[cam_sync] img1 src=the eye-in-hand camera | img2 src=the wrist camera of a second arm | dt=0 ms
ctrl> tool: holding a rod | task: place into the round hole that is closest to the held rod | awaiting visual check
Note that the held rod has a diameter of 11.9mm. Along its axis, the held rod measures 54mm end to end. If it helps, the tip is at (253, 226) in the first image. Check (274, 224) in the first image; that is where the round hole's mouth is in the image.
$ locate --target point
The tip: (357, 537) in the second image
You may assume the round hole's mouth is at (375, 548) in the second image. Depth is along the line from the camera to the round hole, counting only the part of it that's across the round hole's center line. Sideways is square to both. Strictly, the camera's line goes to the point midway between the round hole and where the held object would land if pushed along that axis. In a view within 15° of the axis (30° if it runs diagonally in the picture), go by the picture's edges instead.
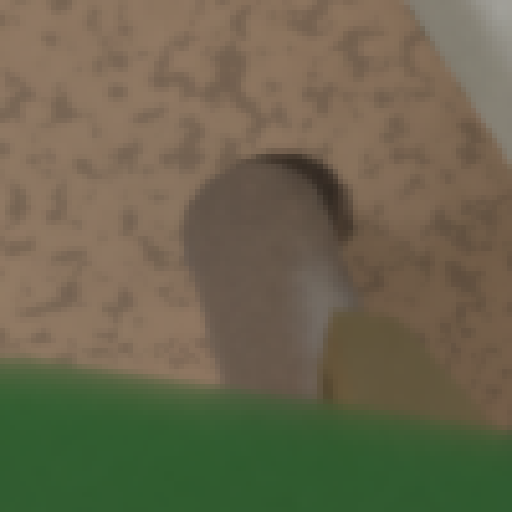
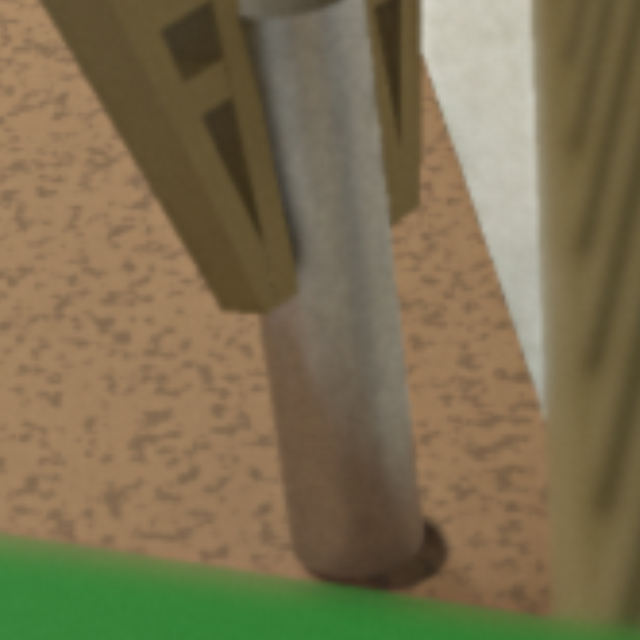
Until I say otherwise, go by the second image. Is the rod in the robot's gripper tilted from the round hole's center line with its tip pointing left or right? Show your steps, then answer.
Tip at (357, 537)
50 mm back along its center line: (292, 29)
If it were straight, that would be at (331, 20)
The difference has a component of 38.8 px left
At about 12.59 px/mm, that's 38.8 / 12.59 = 3.1 mm
Its rear end leans asin(3.1 / 50) = 4° that way, so its tip points right
Final answer: Right
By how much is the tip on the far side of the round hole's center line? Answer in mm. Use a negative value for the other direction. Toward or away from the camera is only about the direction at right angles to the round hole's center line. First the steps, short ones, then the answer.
The second image: tip at (357, 537), round hole at (375, 548)
The first image: tip at (253, 226), round hole at (274, 224)
Let g be the gap along the axis, d the offset away from the second image's camera, and s the offset to the right in the second image
s ≈ -1.6 mm
In the second image it looks 1.1 mm out along the axis: 0.82 g + 0.58 d = 1.1
In the first image it looks -0.6 mm out along the axis: 0.52 g - 0.86 d - 0.05 s = -0.6
Solving: g = 0.5 mm, d = 1.1 mm
Final answer: 1.1
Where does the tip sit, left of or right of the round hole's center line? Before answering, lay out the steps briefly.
Tip at (357, 537), round hole at (375, 548)
Gap along the axis ≈ 0.5 mm
Pushed straight in, it lands at (357, 542)
Its miss has a component of 17.7 px left
Scale that way ≈ 11.27 px/mm
Offset = 17.7 / 11.27 = 1.6 mm
Final answer: Left
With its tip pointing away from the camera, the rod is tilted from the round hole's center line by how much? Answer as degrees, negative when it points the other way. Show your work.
If it were straight, the rod would be seen about 55° from end-on
It's seen about 54° from end-on
Its rear end leans 55 - 54 = 1° toward the camera, so its tip points away from the camera
Final answer: 1
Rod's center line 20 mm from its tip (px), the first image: (299, 364)
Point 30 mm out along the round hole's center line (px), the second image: (362, 252)
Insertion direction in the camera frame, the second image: [0.08, 0.81, 0.59]
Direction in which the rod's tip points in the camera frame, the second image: [0.14, 0.79, 0.60]
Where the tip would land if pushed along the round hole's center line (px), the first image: (251, 223)
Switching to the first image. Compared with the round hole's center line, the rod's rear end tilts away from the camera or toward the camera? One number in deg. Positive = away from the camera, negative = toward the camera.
1
